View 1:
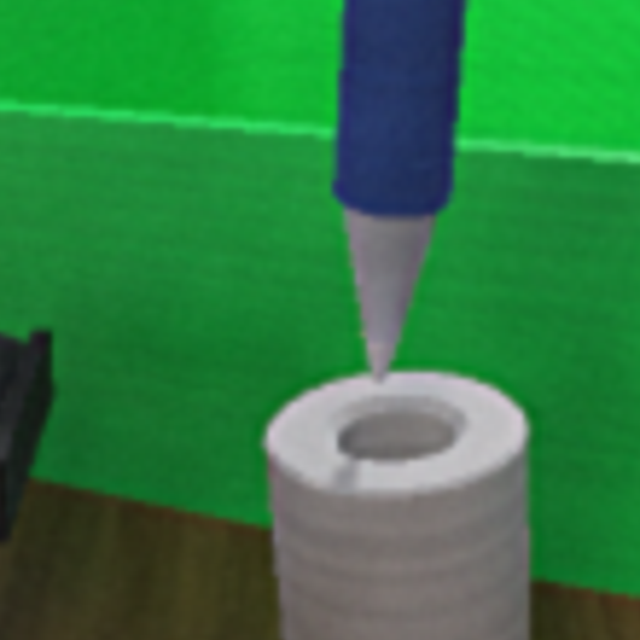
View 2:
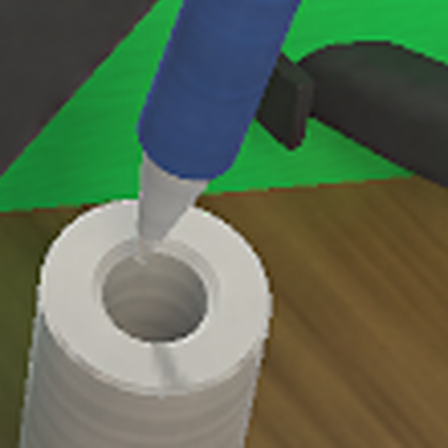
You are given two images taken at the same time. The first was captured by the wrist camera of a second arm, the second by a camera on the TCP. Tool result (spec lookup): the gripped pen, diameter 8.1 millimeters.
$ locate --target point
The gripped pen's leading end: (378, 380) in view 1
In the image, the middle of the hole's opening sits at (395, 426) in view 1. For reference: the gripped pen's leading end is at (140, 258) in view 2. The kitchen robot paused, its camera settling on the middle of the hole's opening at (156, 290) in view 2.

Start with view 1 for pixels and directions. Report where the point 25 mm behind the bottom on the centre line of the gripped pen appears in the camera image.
(401, 48)

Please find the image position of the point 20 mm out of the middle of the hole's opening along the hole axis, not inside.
(379, 161)

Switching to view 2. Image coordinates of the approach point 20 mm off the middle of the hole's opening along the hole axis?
(184, 120)

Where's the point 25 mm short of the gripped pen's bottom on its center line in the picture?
(223, 46)

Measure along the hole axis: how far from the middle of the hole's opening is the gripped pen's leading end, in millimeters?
3.1 mm

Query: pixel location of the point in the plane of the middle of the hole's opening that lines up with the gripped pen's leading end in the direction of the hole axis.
(136, 283)

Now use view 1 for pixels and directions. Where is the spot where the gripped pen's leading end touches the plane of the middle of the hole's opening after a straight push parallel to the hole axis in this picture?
(380, 419)

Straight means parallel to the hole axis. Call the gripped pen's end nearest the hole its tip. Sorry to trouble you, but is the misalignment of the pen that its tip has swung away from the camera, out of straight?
Yes

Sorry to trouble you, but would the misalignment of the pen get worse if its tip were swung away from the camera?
Yes

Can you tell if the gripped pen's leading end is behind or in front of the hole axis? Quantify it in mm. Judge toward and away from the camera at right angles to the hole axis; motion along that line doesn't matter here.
Behind, 1.4 mm

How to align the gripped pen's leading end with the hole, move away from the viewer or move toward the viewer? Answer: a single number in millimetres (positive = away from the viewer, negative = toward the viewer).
-1.4

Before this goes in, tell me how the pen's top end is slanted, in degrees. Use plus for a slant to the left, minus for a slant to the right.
-7°

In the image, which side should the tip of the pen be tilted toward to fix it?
Right

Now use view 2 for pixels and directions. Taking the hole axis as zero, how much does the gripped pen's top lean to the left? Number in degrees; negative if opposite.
-8

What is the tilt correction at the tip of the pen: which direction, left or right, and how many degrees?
Right, 8°
